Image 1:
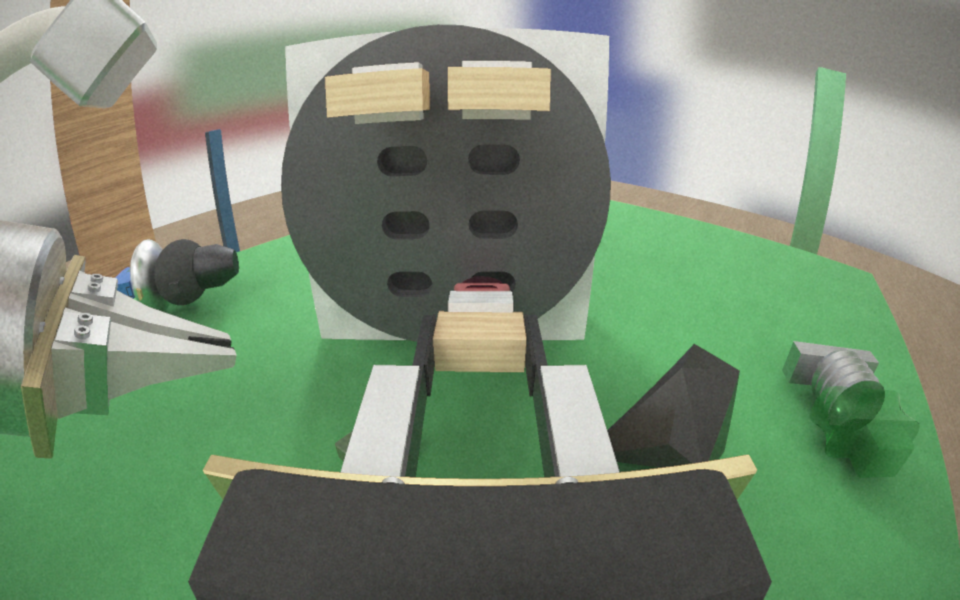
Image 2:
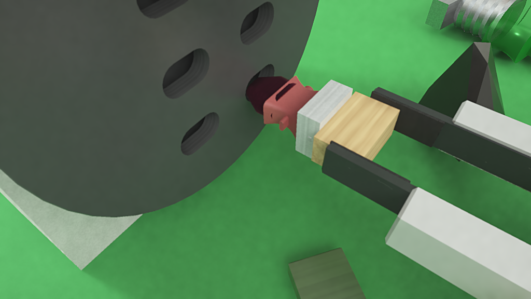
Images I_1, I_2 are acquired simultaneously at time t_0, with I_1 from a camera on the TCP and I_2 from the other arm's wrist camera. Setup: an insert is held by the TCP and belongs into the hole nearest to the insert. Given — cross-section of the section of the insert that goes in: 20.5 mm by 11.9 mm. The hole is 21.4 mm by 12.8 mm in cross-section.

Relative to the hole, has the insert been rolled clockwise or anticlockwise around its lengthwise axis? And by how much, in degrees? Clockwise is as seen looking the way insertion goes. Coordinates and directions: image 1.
0°
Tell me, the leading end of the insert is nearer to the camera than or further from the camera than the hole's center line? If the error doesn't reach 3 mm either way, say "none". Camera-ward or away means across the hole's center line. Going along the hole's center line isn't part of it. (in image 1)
none
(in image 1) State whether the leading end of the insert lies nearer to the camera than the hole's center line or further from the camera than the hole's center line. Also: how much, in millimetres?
nearer, 1.0 mm
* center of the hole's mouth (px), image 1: [492, 284]
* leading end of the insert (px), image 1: [482, 282]
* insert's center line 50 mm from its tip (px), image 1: [480, 342]
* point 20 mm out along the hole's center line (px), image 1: [493, 304]
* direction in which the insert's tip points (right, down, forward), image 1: [0.02, -0.46, 0.89]
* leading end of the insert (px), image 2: [254, 86]
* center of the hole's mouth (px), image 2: [260, 82]
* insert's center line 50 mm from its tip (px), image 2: [357, 136]
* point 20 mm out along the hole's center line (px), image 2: [298, 99]
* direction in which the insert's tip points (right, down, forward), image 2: [-0.79, -0.45, 0.42]
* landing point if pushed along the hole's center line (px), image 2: [253, 86]
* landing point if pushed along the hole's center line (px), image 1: [482, 282]
